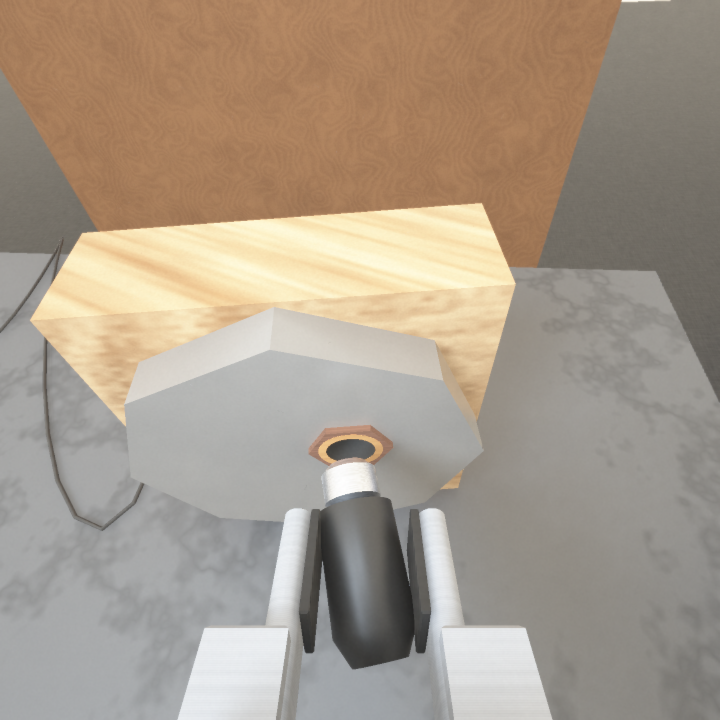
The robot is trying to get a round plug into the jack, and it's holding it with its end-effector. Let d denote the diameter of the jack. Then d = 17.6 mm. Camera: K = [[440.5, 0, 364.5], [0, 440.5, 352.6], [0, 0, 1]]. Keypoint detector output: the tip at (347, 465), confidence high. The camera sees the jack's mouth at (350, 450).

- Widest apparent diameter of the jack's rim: 49 px
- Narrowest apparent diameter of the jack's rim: 23 px
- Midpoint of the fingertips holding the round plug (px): (364, 529)
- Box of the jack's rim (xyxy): [326, 438, 375, 462]
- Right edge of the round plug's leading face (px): (365, 461)
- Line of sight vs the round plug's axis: 70.4°
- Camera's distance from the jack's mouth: 16.1 cm
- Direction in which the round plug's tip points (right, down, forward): [-0.19, -0.82, 0.55]
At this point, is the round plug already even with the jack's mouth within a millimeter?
No
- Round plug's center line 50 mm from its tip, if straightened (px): (353, 652)
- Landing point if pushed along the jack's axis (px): (346, 434)
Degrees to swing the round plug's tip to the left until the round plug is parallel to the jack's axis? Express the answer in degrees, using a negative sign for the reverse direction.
-7.4
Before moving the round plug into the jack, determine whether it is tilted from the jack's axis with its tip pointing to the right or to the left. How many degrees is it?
Left, 7.4°
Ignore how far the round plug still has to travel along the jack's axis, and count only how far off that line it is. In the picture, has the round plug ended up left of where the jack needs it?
Yes
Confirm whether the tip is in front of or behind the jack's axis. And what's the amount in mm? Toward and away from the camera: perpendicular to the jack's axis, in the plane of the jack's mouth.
In front, 11 mm
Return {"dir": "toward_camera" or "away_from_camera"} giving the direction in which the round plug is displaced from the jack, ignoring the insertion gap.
{"dir": "toward_camera"}
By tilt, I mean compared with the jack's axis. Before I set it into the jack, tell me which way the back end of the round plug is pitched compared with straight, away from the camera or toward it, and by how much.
Away from the camera by 6.1°
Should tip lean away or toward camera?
away
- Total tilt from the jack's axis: 9.6°
